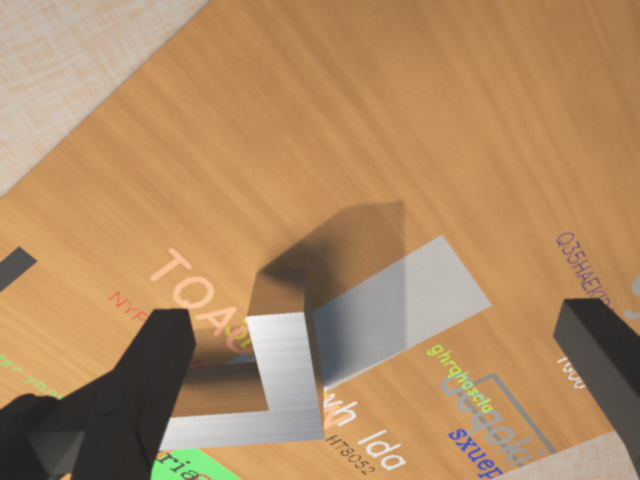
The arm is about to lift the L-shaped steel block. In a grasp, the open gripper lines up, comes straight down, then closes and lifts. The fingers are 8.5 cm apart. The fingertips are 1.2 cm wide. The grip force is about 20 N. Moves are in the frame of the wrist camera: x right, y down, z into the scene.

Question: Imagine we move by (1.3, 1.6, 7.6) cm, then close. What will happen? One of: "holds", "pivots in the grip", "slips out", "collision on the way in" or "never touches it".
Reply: collision on the way in
